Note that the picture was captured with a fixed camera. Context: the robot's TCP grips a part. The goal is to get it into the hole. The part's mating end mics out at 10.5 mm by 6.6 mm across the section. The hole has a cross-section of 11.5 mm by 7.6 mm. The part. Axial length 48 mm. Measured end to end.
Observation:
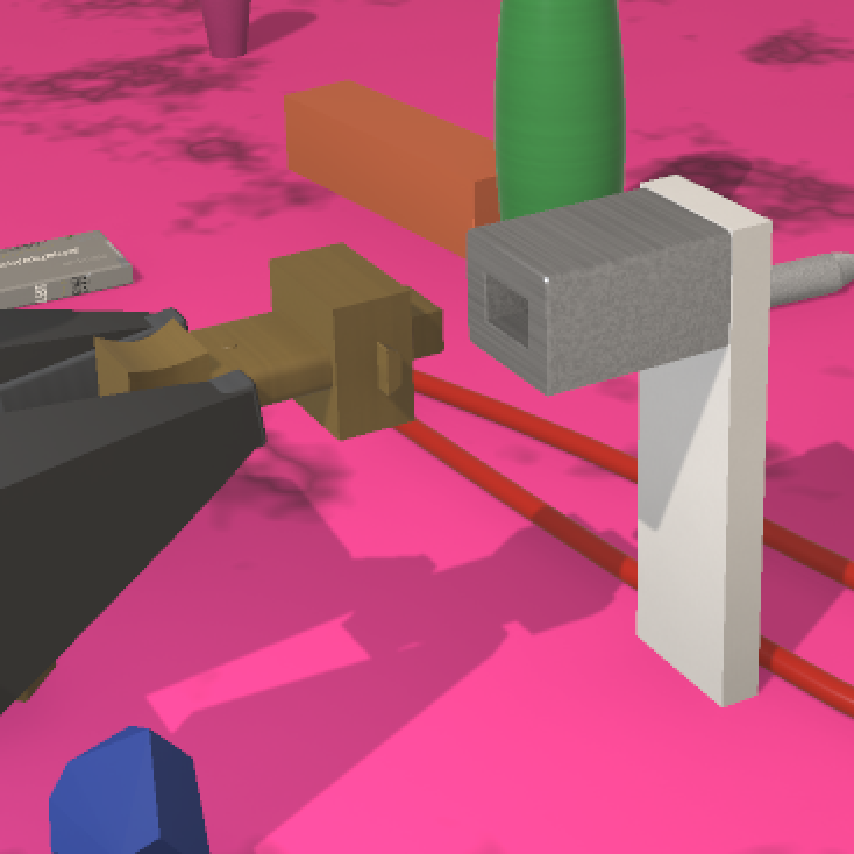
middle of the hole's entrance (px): [505, 311]
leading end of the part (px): [426, 317]
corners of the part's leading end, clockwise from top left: [408, 285], [442, 309], [444, 350], [410, 324]
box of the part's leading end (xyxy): [408, 285, 444, 350]
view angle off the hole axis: 62.1°
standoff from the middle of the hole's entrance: 10.9 mm
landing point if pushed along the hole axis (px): [491, 301]
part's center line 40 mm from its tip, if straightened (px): [169, 382]

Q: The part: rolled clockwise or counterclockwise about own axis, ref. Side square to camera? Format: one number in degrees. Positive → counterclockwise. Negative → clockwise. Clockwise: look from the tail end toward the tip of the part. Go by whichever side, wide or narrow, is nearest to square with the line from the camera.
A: -27.5

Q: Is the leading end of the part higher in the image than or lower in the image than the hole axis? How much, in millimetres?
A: higher, 2.0 mm

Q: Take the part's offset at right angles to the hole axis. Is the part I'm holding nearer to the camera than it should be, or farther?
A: It's farther than it should be.

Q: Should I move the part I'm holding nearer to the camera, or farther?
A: I should move it nearer.

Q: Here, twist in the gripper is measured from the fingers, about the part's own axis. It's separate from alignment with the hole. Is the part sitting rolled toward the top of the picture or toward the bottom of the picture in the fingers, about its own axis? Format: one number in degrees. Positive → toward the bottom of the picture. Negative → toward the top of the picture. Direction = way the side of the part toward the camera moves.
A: 0.0
